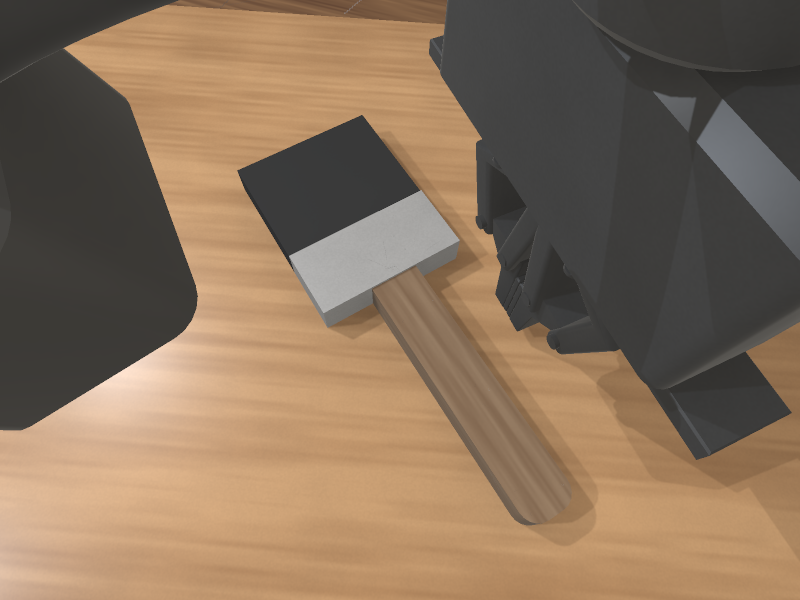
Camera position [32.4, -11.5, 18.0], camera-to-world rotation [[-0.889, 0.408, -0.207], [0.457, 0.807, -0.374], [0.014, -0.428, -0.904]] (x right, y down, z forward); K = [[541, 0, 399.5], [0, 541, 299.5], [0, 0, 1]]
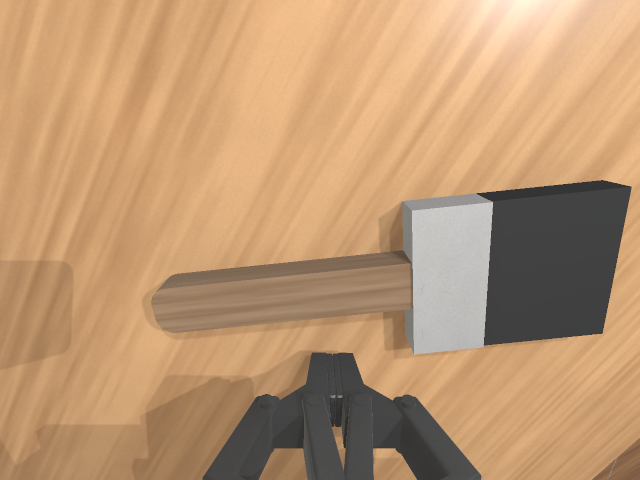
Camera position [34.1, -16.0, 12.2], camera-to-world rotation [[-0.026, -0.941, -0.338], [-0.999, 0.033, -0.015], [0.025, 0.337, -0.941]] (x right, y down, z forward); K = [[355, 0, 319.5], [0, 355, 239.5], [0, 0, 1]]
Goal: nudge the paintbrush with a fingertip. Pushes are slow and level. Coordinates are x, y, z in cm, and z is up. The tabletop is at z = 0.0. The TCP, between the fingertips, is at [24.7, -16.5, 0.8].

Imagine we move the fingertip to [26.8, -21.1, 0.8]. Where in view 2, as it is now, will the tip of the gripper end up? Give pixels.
[453, 315]

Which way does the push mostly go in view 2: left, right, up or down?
right

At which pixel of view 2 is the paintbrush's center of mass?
[428, 277]

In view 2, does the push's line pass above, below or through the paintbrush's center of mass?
Below it

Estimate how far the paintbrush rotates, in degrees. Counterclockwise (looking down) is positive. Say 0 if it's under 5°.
13
